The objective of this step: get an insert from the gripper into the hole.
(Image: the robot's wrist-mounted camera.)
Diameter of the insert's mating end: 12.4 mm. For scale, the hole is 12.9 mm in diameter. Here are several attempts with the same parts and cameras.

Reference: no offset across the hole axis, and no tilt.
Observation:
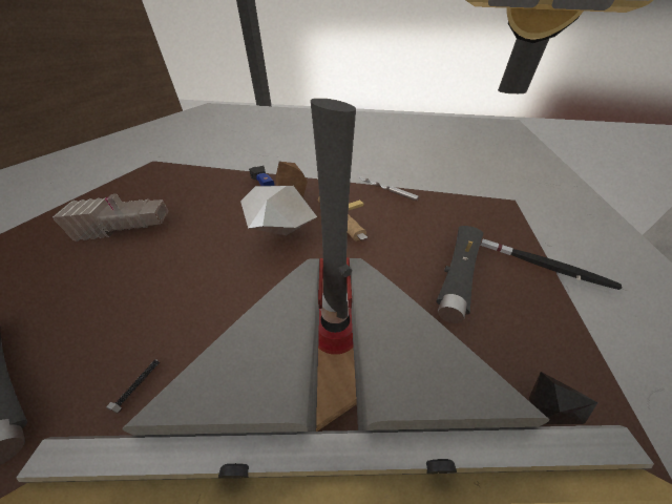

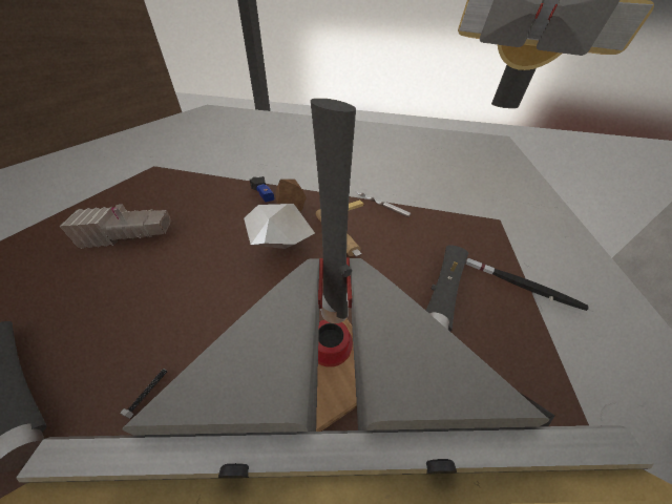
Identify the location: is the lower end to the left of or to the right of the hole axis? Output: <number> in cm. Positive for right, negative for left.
0.2

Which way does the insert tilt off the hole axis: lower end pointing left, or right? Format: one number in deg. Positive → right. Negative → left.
2.2

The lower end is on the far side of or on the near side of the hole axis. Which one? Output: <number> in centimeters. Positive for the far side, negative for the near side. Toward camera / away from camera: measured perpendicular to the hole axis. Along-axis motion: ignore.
-0.1

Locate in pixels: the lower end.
(335, 311)

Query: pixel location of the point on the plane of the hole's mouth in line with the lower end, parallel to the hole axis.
(333, 337)

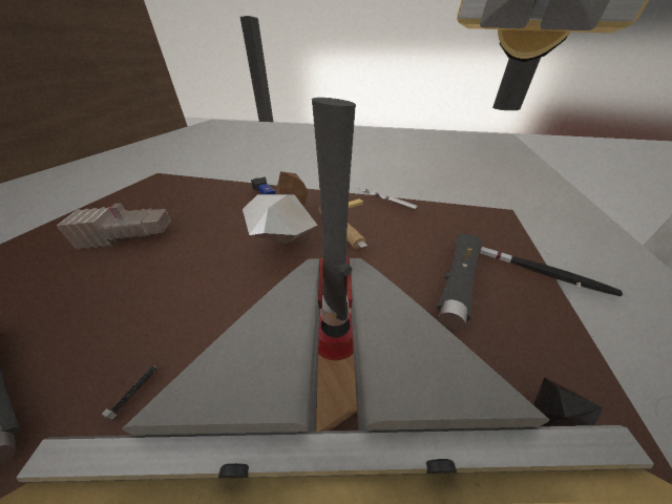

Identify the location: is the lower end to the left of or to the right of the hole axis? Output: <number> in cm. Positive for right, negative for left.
0.0

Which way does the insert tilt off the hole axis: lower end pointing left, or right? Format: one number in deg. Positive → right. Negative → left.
-0.2

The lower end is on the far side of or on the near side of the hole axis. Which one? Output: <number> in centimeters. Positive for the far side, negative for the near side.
0.0

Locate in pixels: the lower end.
(335, 314)

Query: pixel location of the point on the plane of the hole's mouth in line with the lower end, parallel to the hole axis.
(335, 324)
